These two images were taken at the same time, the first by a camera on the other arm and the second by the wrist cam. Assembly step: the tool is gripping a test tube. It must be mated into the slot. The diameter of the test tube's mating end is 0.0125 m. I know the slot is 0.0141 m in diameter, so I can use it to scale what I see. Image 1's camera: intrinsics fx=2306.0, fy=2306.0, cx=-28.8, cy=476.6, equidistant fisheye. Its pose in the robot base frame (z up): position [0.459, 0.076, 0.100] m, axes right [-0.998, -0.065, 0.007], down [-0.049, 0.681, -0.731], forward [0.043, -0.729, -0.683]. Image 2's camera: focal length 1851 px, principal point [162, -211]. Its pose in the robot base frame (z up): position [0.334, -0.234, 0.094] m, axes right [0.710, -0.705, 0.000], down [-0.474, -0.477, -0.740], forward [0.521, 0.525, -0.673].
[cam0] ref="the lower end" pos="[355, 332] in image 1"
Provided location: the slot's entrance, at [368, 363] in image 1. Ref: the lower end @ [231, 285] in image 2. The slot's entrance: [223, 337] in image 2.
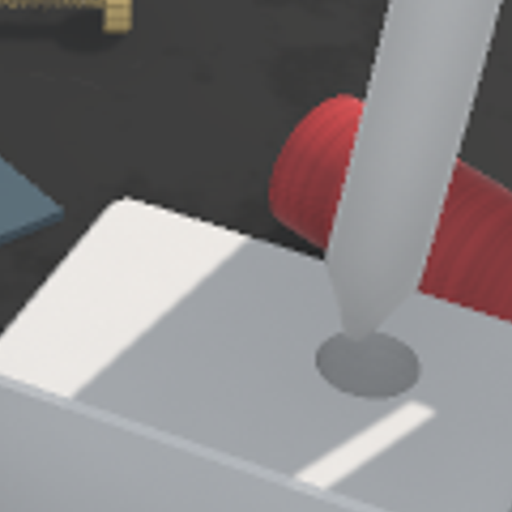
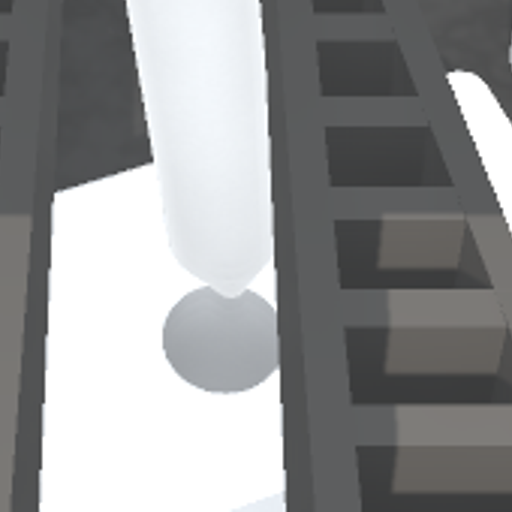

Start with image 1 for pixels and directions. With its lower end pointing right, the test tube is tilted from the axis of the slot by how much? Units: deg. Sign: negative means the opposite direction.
-6

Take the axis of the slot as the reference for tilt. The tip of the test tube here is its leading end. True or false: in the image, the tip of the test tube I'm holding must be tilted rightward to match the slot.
True

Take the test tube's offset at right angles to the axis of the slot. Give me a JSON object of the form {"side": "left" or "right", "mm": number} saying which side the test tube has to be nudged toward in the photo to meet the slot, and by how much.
{"side": "right", "mm": 2}

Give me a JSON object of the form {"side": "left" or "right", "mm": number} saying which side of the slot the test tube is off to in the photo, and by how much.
{"side": "left", "mm": 2}

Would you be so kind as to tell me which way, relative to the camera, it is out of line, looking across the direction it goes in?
Toward the camera

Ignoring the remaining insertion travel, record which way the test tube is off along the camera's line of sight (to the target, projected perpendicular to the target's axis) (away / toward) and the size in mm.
Toward, 2 mm

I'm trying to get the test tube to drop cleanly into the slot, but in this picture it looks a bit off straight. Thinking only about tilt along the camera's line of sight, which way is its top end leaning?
Toward the camera
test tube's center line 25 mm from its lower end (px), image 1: [396, 183]
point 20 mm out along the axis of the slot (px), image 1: [386, 243]
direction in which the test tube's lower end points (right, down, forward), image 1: [-0.09, 0.69, 0.72]
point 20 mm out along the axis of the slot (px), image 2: [227, 236]
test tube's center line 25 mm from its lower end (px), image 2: [214, 158]
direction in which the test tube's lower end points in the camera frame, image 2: [0.10, 0.72, 0.69]
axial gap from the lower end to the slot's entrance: 6 mm
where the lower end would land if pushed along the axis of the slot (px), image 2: [230, 316]
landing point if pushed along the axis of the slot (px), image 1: [349, 369]
